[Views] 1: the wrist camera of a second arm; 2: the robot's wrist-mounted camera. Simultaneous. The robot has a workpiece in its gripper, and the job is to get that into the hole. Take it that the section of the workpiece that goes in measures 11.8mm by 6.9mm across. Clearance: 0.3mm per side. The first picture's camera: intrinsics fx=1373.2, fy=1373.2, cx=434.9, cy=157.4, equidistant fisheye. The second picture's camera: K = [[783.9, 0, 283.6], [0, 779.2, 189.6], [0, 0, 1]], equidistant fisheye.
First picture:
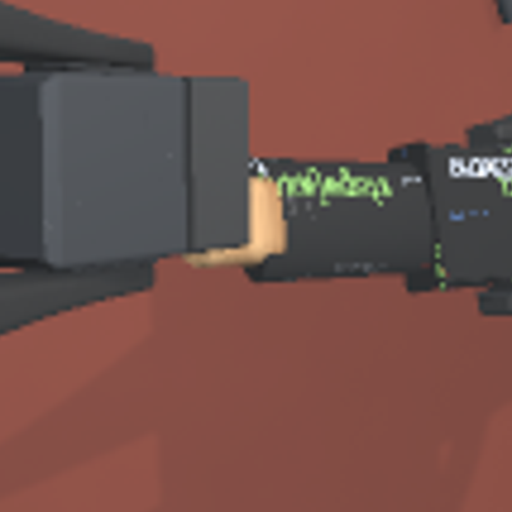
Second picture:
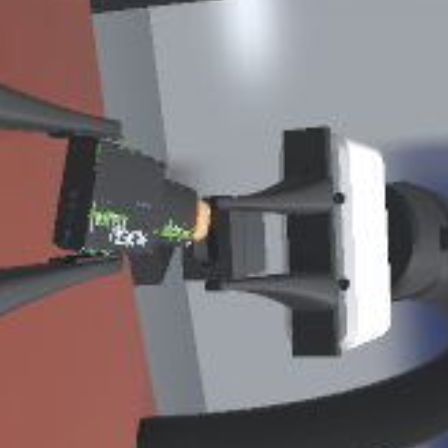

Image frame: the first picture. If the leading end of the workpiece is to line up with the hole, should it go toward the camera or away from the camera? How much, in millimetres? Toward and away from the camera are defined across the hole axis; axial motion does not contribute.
Toward, 2 mm

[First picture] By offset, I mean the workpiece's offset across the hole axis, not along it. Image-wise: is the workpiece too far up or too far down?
Too far down

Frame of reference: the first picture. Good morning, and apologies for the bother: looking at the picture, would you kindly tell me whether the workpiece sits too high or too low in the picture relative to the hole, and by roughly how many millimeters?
Too low, by 7 mm

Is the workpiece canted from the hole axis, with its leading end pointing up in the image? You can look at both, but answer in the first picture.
Yes

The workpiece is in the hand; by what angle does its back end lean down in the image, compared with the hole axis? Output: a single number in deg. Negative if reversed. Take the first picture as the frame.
3

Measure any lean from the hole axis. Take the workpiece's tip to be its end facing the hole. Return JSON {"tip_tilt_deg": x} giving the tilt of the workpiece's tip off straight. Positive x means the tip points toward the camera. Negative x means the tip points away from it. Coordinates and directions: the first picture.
{"tip_tilt_deg": -7}

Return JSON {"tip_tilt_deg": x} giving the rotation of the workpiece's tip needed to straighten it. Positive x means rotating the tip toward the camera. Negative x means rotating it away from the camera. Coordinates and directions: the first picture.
{"tip_tilt_deg": 7}

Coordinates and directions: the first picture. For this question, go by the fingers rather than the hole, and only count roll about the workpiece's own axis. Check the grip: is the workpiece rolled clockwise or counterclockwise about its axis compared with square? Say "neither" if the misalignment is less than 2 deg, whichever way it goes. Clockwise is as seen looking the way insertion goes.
Clockwise

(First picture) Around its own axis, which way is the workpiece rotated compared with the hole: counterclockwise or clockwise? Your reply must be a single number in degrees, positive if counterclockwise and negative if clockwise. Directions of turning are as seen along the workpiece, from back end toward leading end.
-11
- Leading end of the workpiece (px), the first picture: x=193, y=220
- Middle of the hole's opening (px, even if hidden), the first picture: x=199, y=162
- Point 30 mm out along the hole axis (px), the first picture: x=333, y=156
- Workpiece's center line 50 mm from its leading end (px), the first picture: x=430, y=217
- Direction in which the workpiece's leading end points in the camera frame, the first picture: [-0.59, -0.03, -0.81]
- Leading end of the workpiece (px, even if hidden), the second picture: x=197, y=220
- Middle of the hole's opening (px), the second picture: x=205, y=245
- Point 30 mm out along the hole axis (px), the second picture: x=162, y=247
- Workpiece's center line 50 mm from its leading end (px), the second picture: x=139, y=206
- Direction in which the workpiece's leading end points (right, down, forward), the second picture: [0.16, 0.10, 0.98]
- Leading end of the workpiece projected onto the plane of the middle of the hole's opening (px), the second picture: x=198, y=220
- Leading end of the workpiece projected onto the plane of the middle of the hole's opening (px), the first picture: x=189, y=221

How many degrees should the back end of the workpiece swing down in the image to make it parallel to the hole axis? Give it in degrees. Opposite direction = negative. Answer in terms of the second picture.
3

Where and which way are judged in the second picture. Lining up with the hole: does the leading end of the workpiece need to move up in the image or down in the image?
Down

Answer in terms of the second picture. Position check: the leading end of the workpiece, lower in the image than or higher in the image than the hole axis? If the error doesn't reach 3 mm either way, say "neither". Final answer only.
Higher
